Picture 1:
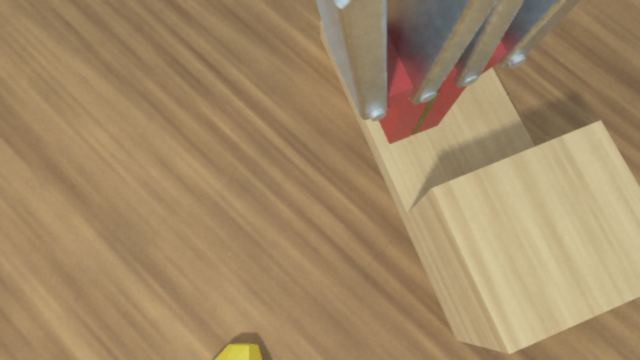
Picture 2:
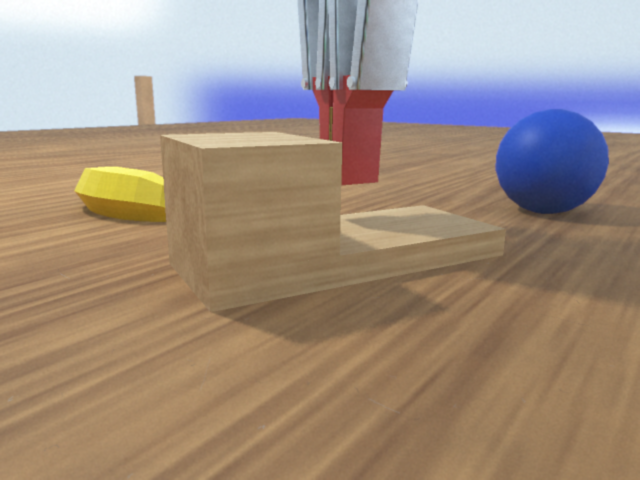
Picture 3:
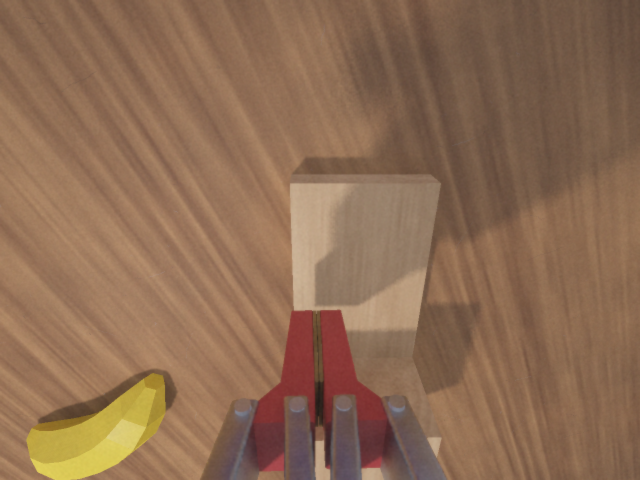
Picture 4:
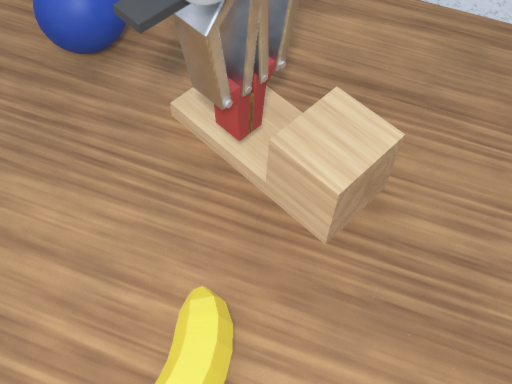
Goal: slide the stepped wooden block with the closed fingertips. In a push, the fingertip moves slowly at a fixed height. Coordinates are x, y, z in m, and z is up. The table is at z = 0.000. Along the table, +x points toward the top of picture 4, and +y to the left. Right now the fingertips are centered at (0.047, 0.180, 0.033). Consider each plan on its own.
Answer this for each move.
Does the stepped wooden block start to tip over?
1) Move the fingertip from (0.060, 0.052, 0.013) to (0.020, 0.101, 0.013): No.
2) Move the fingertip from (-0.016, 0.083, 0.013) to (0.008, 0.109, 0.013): No.
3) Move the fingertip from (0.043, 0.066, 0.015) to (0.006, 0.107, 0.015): No.
